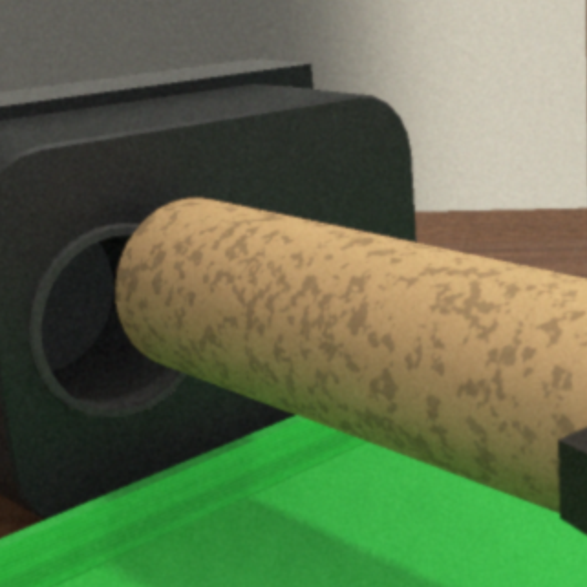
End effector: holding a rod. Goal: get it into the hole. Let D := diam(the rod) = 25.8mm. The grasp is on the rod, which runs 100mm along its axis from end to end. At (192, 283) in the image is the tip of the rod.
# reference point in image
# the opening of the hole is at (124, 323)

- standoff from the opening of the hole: 5.9 mm
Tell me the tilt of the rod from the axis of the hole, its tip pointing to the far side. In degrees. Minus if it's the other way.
0
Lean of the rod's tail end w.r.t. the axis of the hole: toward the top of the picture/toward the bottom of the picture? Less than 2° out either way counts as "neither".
neither
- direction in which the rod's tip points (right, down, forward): [-0.70, -0.21, 0.69]
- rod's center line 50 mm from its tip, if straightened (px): (415, 348)
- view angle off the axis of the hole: 32°
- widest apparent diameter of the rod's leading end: 171 px
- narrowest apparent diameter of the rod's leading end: 144 px
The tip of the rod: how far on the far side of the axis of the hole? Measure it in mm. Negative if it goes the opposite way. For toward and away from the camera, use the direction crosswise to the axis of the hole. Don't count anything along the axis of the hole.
5.3
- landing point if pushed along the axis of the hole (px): (171, 277)
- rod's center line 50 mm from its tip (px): (415, 348)
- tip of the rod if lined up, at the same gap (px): (145, 330)
